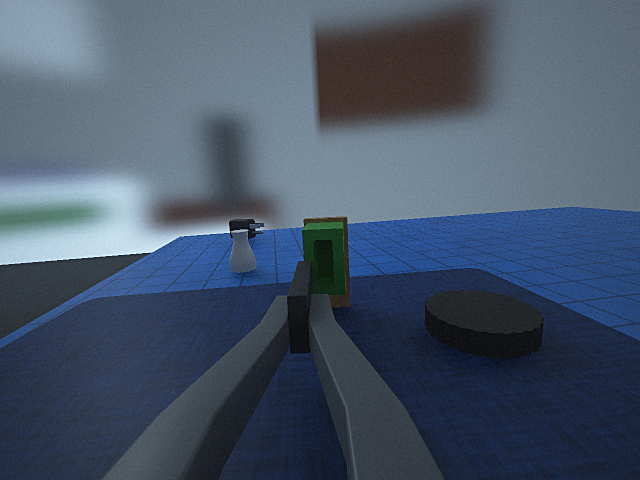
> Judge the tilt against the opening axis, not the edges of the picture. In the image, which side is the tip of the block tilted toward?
Left

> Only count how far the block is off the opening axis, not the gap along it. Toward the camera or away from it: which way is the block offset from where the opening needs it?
Away

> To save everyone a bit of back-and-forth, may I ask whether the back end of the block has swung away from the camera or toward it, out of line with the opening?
Toward

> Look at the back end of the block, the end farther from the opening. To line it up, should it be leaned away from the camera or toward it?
Away

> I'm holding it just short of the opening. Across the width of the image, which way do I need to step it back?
To the right.
